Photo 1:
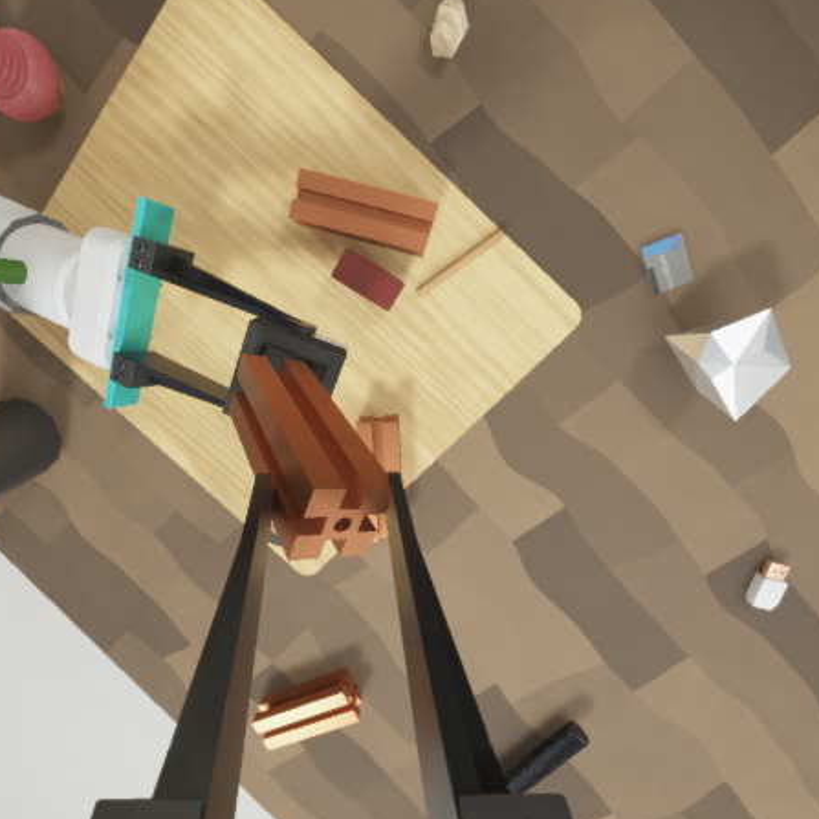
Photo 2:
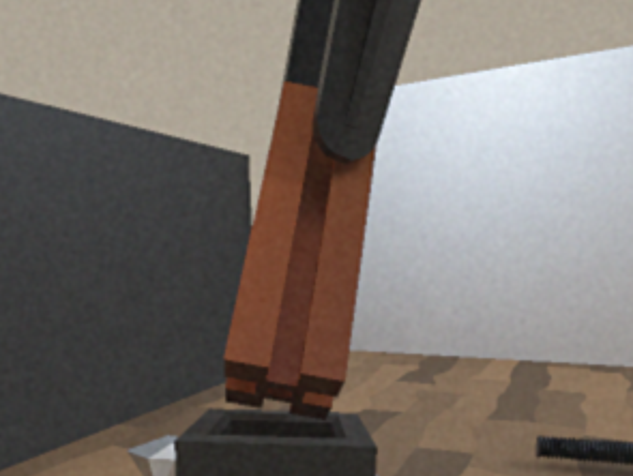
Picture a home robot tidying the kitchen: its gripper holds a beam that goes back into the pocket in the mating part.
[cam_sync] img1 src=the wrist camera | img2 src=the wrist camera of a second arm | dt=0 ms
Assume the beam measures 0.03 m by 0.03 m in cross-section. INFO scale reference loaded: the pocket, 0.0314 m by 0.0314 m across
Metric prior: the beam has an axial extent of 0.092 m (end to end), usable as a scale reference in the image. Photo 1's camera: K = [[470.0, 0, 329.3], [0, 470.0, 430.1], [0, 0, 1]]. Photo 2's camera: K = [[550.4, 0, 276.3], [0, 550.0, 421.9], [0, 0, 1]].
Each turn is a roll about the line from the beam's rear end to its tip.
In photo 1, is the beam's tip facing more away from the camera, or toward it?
away
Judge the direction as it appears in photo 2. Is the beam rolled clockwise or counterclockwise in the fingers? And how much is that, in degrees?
counterclockwise, 19 degrees
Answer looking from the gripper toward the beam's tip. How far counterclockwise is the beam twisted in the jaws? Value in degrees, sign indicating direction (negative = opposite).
-19
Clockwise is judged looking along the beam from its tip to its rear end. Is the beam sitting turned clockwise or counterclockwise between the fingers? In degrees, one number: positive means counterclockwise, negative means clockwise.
+19
